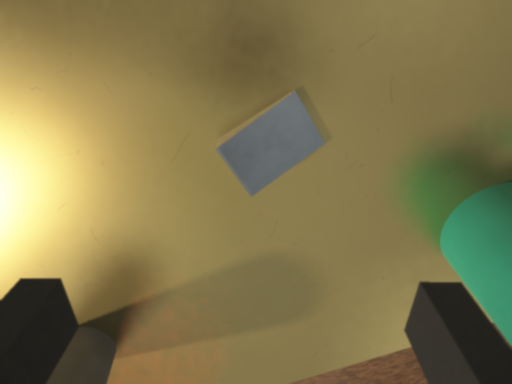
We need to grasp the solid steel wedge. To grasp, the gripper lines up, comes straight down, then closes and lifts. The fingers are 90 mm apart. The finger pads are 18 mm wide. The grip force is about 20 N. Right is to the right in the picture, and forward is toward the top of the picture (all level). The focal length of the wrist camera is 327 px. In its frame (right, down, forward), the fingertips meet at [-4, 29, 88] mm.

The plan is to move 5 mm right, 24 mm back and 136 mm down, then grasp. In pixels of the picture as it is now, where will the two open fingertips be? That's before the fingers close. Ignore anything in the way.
[192, 169] and [327, 169]

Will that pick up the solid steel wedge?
No

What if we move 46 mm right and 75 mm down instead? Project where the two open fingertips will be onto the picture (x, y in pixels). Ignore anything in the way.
[252, 177] and [444, 178]
